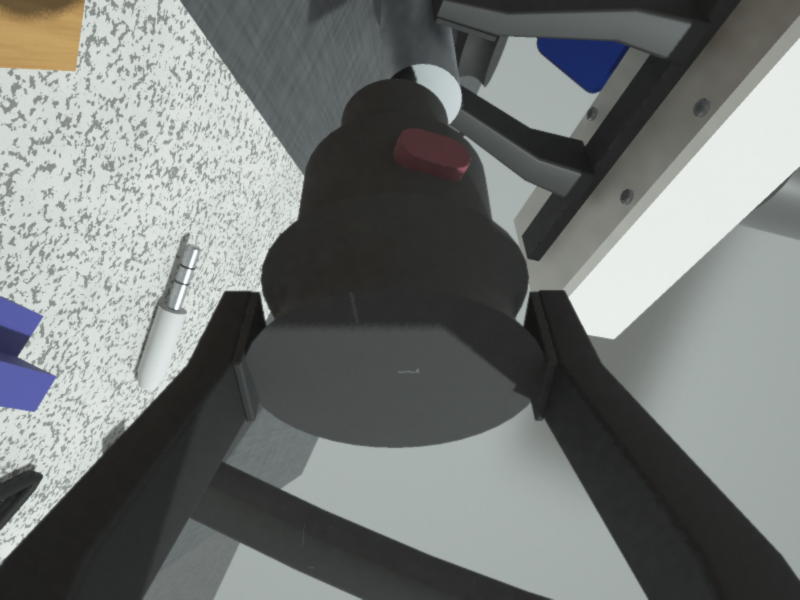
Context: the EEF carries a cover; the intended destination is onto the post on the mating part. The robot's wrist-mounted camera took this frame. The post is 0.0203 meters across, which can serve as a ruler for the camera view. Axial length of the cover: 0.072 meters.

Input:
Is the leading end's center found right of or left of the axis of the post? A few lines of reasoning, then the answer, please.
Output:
Leading end at [394, 126], post at [421, 101]
Gap along the axis ≈ 9.7 mm
Pushed straight on, it lands at [394, 103]
Its miss has a component of 27.3 px left
Scale that way ≈ 3.97 px/mm
Offset = 27.3 / 3.97 = 6.9 mm
Final answer: left

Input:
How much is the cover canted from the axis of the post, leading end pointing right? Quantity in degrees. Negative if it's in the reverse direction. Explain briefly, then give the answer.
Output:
Leading end at [394, 126]
50 mm back along its center line: [395, 284]
If it were straight, that would be at [399, 284]
The difference has a component of 4.5 px left
At about 5.25 px/mm, that's 4.5 / 5.25 = 0.9 mm
Its back end leans asin(0.9 / 50) = 1° that way, so its leading end points right
Final answer: 1

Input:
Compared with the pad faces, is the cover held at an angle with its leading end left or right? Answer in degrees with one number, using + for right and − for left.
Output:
0

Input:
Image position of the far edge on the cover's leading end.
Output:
[398, 168]

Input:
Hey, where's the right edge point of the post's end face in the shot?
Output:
[461, 98]

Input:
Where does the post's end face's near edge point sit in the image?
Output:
[420, 64]

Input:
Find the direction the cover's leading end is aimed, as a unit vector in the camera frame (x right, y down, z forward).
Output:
[-0.01, -0.78, 0.63]
